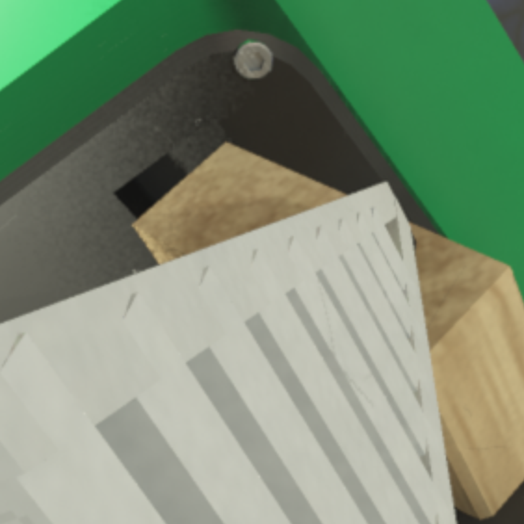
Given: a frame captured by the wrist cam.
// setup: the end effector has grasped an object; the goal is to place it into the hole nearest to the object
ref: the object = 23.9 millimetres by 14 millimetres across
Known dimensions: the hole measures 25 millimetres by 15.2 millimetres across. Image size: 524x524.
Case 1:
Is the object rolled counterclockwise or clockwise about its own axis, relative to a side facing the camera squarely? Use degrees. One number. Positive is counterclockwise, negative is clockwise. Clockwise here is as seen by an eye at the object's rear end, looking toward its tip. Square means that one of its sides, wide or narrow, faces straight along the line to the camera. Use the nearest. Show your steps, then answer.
Across its tip, its midline runs from (184, 290) to (258, 221)
Square to the camera, that would run from (197, 300) to (247, 209)
So it's rolled about 24° clockwise
So: -24
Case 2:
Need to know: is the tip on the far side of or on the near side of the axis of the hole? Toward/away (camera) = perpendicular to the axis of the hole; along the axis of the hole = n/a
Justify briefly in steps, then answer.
Tip at (222, 255), hole at (227, 229)
Gap along the axis ≈ 10.7 mm
Pushed straight in, it lands at (211, 218)
Its miss has a component of 15.3 px to the near side
Scale that way ≈ 7.35 px/mm
Offset = 15.3 / 7.35 = 2.1 mm
So: near side
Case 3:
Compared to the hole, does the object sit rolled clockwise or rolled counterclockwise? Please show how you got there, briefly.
Across its tip, its midline runs from (184, 290) to (258, 221)
Matched to the hole, that would run from (188, 294) to (255, 216)
So it's rolled about 8° clockwise
So: clockwise
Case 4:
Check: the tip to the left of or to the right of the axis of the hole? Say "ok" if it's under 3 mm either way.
ok
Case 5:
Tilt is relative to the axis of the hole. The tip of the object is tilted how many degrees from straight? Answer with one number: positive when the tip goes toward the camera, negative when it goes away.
+5°
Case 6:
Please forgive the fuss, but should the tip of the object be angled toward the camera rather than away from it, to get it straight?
No
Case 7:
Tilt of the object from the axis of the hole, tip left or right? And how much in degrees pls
28 degrees left
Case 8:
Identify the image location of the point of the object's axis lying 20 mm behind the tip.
(333, 315)
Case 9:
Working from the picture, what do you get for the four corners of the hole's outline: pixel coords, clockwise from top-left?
(112, 192), (214, 118), (332, 263), (239, 330)
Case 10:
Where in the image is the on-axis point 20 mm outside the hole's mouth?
(250, 303)
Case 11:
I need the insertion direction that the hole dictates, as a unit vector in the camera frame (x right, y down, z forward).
[-0.28, -0.49, 0.83]
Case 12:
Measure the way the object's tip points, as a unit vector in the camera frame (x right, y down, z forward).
[-0.71, -0.36, 0.61]
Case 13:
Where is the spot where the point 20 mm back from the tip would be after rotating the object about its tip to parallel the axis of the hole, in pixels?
(245, 339)
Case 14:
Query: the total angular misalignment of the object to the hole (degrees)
29
